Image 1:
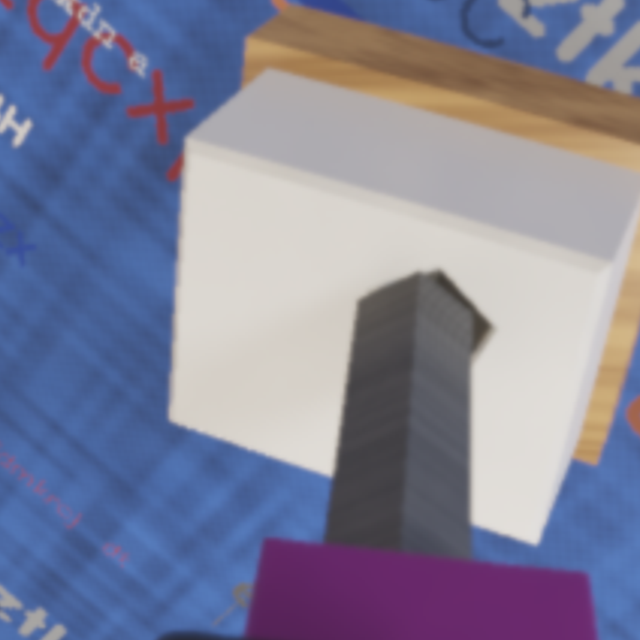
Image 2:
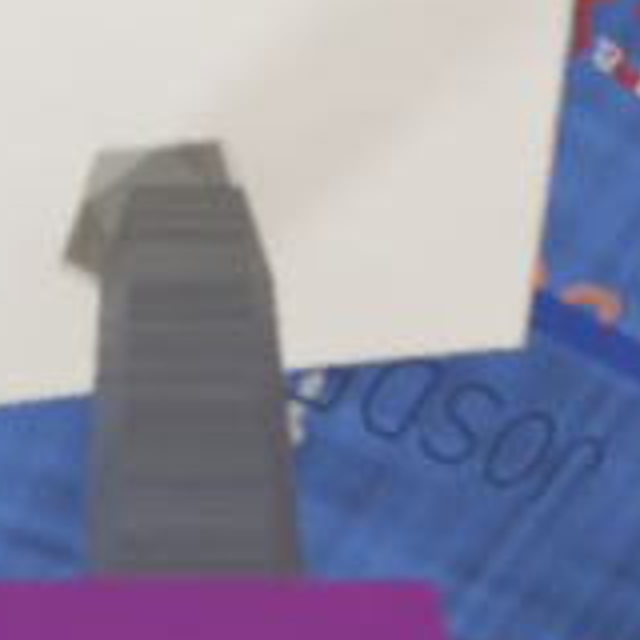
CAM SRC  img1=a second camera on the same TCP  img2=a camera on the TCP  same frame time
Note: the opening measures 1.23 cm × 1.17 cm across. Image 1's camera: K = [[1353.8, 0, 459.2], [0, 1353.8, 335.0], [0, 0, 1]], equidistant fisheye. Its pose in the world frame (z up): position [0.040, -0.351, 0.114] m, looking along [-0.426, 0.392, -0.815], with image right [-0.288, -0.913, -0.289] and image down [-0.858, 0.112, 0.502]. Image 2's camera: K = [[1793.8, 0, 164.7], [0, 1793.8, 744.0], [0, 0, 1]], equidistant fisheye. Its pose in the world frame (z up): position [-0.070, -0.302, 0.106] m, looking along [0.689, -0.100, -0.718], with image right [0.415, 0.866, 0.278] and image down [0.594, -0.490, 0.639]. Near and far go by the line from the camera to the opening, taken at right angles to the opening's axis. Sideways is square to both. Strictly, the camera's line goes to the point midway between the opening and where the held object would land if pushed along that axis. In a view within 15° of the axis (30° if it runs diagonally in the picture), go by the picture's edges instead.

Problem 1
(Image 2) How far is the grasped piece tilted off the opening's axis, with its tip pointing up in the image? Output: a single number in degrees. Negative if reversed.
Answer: +2
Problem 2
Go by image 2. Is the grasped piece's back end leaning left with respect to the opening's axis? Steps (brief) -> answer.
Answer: Tip at (187, 252)
30 mm back along its center line: (193, 537)
If it were straight, that would be at (361, 508)
The difference has a component of 161.7 px left
At about 19.39 px/mm, that's 161.7 / 19.39 = 8.3 mm
Its back end leans asin(8.3 / 30) = 16° that way, so its tip points right
Final answer: yes
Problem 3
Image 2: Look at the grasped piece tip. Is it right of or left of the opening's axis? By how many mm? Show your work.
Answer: Tip at (187, 252), opening at (161, 226)
Gap along the axis ≈ 1.8 mm
Pushed straight in, it lands at (179, 240)
Its miss has a component of 18.2 px right
Scale that way ≈ 15.3 px/mm
Offset = 18.2 / 15.3 = 1.2 mm
Final answer: right, 1.2 mm
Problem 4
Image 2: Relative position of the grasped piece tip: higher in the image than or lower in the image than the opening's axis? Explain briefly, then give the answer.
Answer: Tip at (187, 252), opening at (161, 226)
Gap along the axis ≈ 1.8 mm
Pushed straight in, it lands at (179, 240)
Its miss has a component of 17.1 px down in the image
Scale that way ≈ 14.11 px/mm
Offset = 17.1 / 14.11 = 1.2 mm
Final answer: lower
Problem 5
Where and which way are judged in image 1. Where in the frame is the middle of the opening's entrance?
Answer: (428, 326)
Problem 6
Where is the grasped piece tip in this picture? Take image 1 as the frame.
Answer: (412, 321)
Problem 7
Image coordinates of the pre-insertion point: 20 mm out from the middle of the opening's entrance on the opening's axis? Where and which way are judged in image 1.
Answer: (356, 442)
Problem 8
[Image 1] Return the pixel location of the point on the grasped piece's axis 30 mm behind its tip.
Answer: (397, 523)
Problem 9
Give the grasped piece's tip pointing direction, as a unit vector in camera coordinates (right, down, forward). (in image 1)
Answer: [0.01, -0.53, 0.85]
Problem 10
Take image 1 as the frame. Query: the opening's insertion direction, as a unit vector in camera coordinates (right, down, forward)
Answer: [0.29, -0.50, 0.82]
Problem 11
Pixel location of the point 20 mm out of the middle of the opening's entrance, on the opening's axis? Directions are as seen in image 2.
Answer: (263, 376)
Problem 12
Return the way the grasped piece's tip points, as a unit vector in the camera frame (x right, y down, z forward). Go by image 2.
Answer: [0.00, -0.69, 0.73]
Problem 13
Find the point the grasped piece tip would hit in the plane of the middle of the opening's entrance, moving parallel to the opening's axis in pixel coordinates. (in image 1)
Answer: (418, 313)
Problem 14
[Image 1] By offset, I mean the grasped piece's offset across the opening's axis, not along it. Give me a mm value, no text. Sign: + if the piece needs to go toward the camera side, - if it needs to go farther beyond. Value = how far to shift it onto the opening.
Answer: -0.7
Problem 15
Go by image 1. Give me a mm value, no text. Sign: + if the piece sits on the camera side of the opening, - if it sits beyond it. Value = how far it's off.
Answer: 0.7
